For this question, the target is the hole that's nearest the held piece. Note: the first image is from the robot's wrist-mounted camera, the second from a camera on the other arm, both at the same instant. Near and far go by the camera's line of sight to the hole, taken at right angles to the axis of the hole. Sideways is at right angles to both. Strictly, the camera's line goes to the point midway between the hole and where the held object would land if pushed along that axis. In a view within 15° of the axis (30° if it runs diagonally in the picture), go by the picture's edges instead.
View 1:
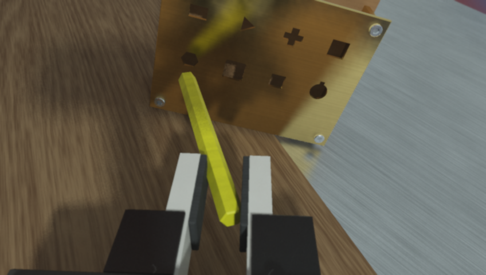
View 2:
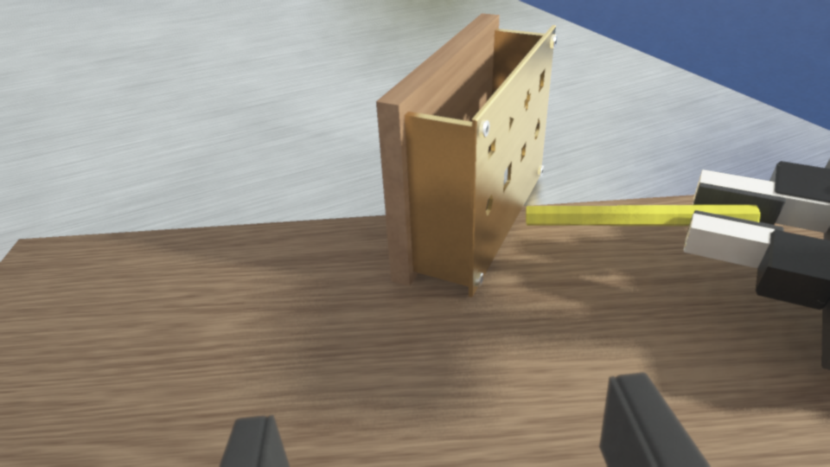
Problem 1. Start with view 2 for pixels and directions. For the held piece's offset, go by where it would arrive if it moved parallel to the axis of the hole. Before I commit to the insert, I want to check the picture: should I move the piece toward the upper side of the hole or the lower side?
Move it toward the upper side in the picture.

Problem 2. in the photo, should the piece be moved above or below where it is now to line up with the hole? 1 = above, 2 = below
1

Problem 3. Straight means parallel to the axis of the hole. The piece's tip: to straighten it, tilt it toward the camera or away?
Away, by 14°.

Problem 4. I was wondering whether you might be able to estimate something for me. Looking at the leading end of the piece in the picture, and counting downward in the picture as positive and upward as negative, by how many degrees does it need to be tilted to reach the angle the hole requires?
-12°

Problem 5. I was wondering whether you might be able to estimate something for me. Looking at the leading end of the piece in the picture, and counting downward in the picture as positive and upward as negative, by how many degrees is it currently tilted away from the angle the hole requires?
+12°

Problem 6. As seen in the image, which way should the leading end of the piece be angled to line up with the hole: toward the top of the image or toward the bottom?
top

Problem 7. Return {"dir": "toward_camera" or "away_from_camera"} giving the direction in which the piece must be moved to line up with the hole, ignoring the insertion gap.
{"dir": "toward_camera"}

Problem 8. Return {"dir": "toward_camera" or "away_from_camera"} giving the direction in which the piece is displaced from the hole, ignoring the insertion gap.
{"dir": "away_from_camera"}

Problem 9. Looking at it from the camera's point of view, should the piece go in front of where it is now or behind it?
front
